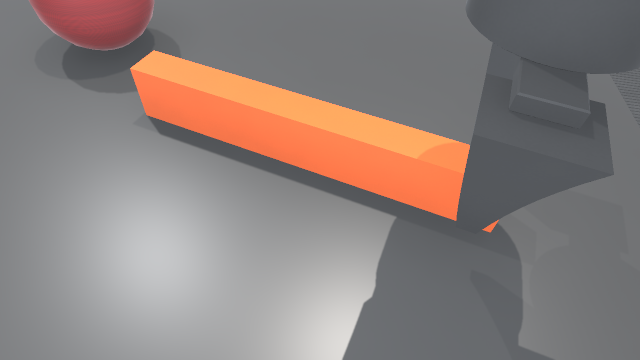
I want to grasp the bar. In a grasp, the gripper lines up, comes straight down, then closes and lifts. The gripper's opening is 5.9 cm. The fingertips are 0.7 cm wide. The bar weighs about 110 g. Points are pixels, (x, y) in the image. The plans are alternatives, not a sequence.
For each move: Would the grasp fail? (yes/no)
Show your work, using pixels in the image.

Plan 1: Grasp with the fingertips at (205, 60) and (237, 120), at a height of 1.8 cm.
Way in: a finger hits the bar at (240, 99).
Answer: yes

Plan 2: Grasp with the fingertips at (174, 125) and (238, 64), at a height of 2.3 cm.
Way in: clear.
The fingers overlap it by 0.8 cm from their tips.
Width at the pads: 1.9 cm
Once gripped, the pads press on it head-on.
Weight: about 110 g
Center of mass: (309, 134), 5.8 cm horizontally from the middle of where it's gripped
The pads can hold that.
Answer: no

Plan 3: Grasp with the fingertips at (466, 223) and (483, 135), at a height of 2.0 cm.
Way in: clear.
The fingers overlap it by 1.1 cm from their tips.
Width at the pads: 1.9 cm
Once gripped, the pads press on it head-on.
Weight: about 110 g
Center of mass: (309, 134), 8.2 cm horizontally from the middle of where it's gripped
The pads can hold that.
Answer: no

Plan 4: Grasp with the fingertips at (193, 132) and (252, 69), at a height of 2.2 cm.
Way in: clear.
The fingers overlap it by 0.9 cm from their tips.
Width at the pads: 1.9 cm
Once gripped, the pads press on it head-on.
Weight: about 110 g
Center of mass: (309, 134), 4.8 cm horizontally from the middle of where it's gripped
The pads can hold that.
Answer: no

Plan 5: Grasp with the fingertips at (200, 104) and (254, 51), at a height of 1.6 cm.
Way in: a finger hits the bar at (201, 83).
Answer: yes

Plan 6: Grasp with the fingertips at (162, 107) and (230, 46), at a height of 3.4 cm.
Way in: clear.
Between the pads: nothing. They close 0.3 cm short of it.
Answer: yes
